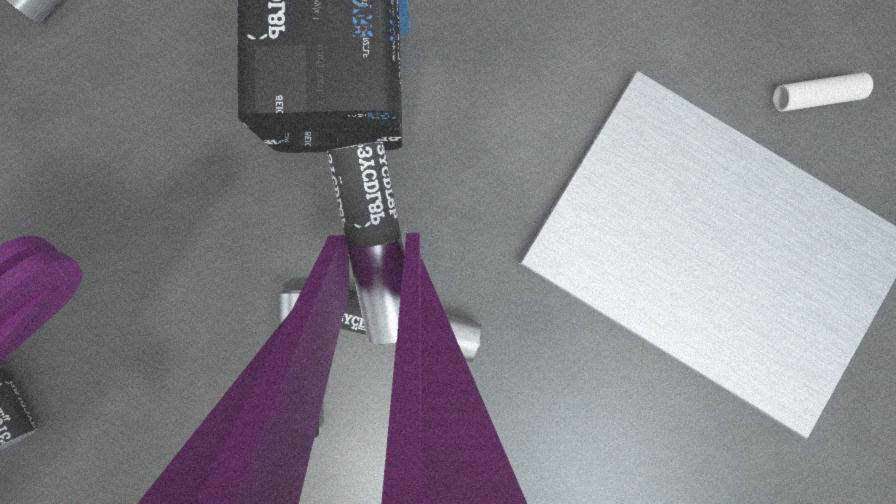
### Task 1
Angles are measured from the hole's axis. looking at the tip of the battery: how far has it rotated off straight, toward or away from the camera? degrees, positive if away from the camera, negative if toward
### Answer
-14.0°

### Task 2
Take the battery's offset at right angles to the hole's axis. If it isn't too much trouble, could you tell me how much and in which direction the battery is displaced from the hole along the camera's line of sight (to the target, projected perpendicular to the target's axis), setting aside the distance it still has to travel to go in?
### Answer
28.3 mm toward the camera

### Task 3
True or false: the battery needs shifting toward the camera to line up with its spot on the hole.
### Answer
False

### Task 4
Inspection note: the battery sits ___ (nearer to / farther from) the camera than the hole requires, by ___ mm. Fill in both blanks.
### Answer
Nearer to, 28.3 mm

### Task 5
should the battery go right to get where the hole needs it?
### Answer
no

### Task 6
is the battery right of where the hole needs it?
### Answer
yes

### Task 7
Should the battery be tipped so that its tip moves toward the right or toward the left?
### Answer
Its tip should move toward the right.

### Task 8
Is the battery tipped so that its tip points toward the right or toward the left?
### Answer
Its tip points toward the left.

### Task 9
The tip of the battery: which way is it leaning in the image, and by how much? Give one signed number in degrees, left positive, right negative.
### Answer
11.0°
